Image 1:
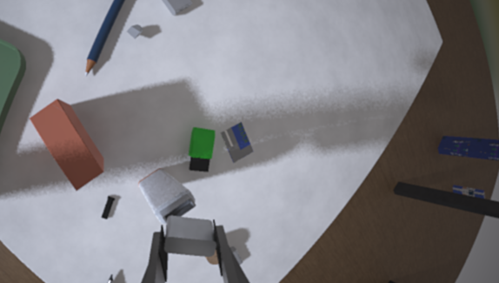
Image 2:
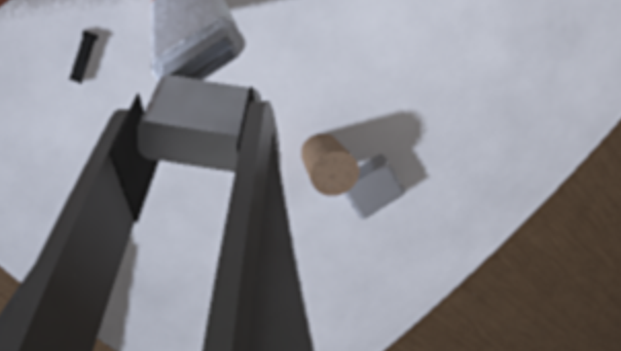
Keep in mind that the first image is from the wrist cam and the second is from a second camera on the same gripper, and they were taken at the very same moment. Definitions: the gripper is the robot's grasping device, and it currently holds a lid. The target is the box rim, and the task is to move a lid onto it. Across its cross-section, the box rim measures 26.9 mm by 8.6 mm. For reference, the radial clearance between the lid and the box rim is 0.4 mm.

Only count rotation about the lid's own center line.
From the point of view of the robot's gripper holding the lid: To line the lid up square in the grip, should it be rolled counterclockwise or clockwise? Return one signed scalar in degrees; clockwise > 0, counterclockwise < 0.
-14
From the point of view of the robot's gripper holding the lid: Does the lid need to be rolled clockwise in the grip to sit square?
No
